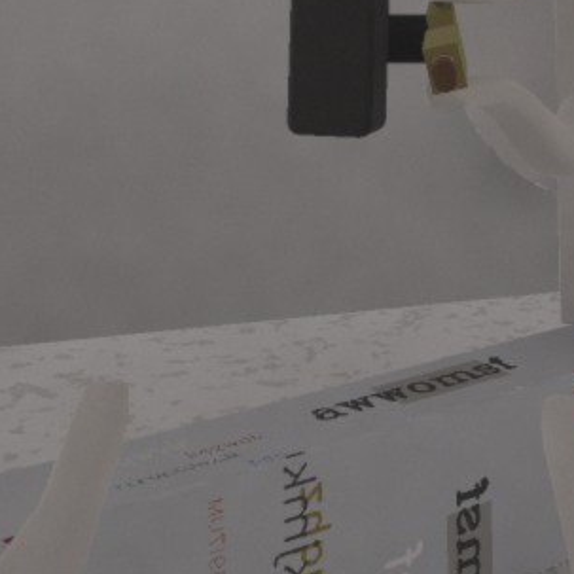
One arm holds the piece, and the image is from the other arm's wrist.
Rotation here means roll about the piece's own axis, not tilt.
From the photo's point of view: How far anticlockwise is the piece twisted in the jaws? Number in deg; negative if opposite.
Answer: 12
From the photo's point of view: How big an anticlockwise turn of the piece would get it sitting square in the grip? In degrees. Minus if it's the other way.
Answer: -12
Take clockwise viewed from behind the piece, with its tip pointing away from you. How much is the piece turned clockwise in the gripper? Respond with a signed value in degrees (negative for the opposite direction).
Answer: 12
